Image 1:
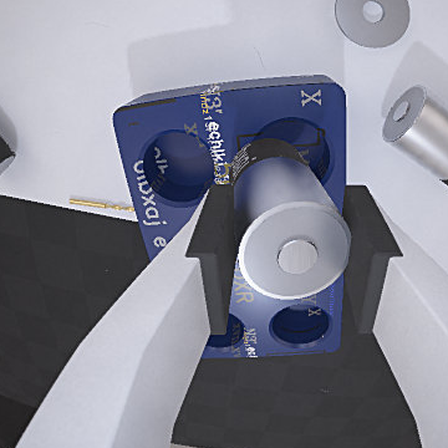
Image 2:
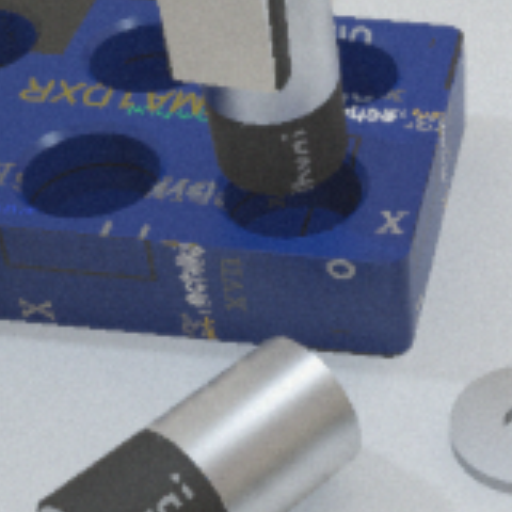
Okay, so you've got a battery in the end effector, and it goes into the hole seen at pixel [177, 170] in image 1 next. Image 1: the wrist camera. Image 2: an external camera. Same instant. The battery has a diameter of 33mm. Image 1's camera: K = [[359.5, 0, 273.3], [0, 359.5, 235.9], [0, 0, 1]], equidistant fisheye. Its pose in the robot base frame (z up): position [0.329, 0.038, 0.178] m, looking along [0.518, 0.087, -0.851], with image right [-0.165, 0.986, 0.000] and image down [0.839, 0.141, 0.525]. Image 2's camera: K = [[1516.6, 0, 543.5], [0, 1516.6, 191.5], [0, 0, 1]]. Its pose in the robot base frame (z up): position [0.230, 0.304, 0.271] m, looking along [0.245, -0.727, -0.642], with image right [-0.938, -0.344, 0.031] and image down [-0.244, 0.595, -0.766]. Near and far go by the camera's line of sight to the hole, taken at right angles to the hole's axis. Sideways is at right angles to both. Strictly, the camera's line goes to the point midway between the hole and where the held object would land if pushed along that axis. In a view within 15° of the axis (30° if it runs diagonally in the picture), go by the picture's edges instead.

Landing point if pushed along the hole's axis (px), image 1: [267, 171]
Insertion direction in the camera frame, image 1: [0.00, -0.53, 0.85]
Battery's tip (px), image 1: [267, 175]
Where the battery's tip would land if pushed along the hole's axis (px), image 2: [283, 158]
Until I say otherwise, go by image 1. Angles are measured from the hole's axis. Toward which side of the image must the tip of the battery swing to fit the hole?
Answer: Right
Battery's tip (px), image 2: [282, 146]
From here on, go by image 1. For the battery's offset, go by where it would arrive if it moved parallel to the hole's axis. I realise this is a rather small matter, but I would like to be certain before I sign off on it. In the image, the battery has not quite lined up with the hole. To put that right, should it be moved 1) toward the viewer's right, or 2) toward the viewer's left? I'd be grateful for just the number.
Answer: 2
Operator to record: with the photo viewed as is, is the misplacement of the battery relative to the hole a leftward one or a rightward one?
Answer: Rightward
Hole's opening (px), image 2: [335, 68]
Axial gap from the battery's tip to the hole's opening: 3.8 mm
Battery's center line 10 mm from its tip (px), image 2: [277, 118]
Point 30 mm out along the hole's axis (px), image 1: [158, 199]
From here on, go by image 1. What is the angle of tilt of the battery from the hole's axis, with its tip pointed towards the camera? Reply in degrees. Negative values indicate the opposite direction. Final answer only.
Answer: -3.6
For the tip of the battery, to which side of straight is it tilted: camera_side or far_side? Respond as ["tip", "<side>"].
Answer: ["tip", "far_side"]
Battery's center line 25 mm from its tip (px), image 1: [276, 200]
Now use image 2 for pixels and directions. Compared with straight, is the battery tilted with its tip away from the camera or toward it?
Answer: It's tilted with its tip away from the camera.
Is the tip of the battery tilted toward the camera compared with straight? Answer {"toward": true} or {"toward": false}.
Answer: {"toward": false}
